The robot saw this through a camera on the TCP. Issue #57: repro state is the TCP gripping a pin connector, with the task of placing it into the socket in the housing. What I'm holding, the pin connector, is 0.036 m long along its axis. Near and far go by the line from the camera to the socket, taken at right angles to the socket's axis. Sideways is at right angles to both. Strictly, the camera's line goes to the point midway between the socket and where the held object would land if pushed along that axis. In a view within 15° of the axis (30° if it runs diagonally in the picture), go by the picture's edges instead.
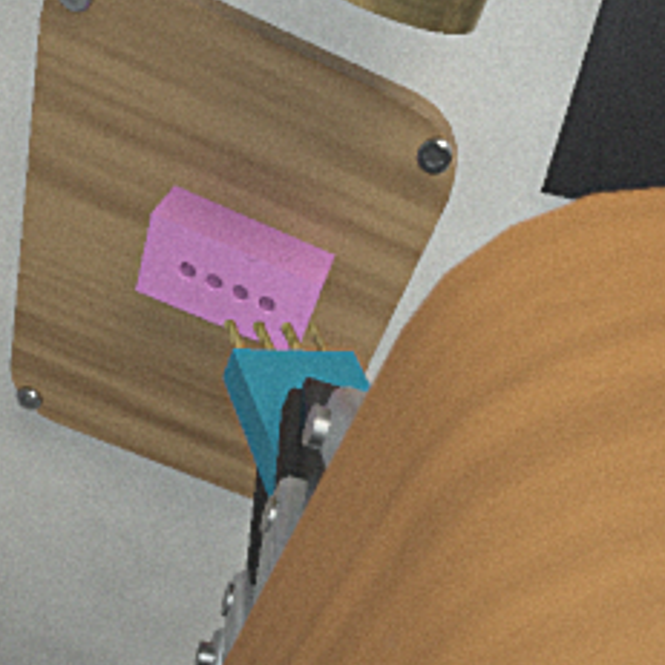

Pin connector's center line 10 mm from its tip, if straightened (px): x=256, y=358
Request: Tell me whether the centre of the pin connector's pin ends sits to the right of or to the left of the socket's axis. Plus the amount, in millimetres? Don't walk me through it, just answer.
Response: Right, 9.7 mm
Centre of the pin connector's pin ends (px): x=272, y=325
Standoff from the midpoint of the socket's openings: 13.1 mm
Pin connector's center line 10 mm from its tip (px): x=291, y=368
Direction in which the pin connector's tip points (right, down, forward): [-0.36, -0.79, 0.50]
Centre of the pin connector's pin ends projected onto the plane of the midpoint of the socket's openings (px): x=290, y=287
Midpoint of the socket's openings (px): x=226, y=288
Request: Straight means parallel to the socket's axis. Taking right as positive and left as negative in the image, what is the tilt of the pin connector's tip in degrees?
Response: -34°
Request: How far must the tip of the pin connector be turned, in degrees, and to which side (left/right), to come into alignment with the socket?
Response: 34 degrees, right
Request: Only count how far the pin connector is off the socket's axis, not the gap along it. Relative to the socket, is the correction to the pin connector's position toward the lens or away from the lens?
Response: Away from the lens
